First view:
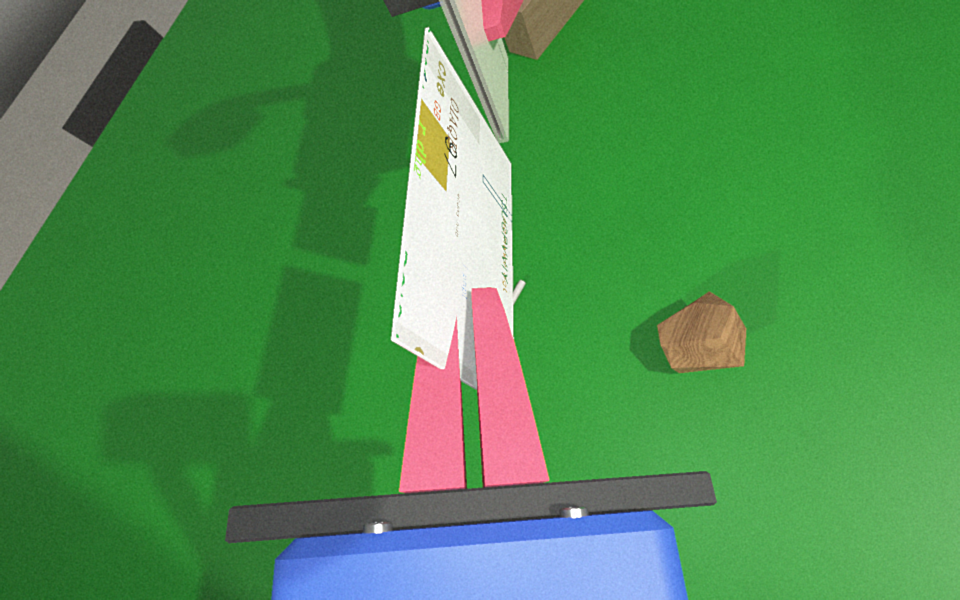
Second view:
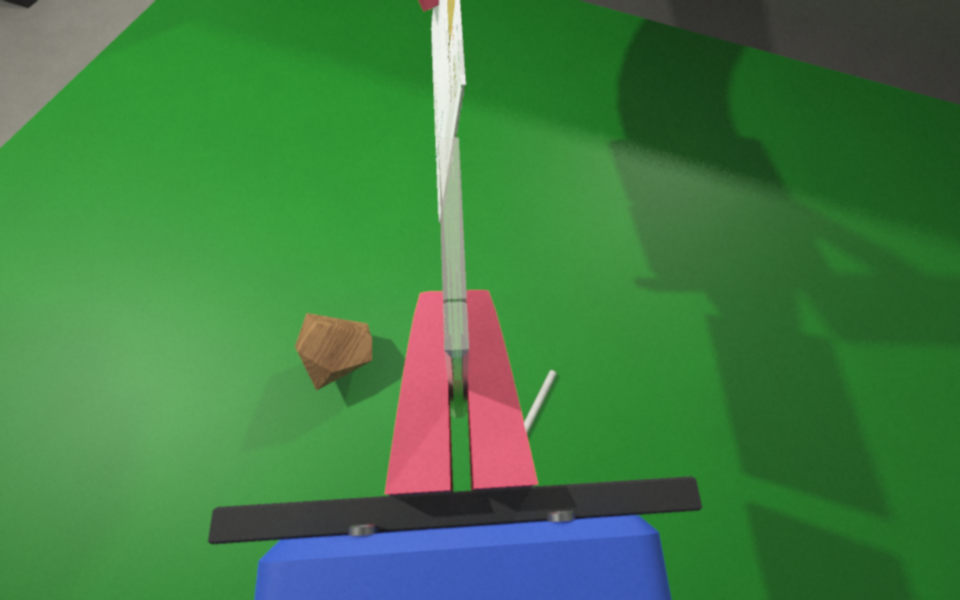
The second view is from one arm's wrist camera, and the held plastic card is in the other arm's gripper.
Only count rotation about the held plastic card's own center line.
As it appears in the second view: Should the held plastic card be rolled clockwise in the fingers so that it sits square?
no
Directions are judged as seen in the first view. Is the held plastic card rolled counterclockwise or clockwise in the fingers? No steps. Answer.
counterclockwise
